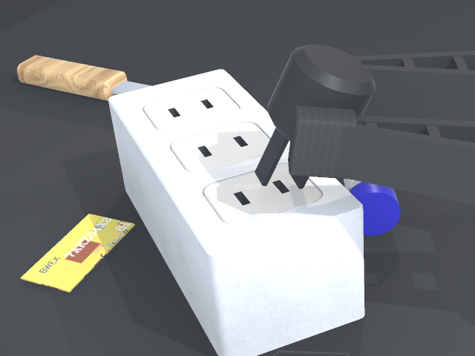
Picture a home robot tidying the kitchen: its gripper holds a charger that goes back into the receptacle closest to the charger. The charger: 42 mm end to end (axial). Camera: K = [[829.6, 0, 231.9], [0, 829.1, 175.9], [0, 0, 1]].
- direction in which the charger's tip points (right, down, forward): [-0.36, 0.77, 0.53]

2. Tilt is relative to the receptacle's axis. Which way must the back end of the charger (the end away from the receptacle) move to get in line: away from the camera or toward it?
Away from the camera

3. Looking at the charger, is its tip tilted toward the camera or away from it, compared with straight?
away
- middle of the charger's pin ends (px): (278, 181)
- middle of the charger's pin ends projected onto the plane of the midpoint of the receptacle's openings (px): (279, 191)

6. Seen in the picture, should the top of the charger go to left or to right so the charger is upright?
left

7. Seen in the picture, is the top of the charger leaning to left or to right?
right
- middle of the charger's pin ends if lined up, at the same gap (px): (260, 182)
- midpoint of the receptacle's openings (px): (261, 192)
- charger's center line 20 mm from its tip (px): (305, 127)

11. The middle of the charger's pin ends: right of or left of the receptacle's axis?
right

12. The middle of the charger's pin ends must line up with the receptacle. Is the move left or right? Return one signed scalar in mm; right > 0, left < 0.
-5

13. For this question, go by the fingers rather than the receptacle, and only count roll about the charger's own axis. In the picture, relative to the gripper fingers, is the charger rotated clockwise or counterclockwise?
It's rotated counterclockwise.

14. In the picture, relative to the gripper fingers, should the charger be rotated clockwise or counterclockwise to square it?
It should be rotated clockwise.
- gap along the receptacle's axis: 3 mm
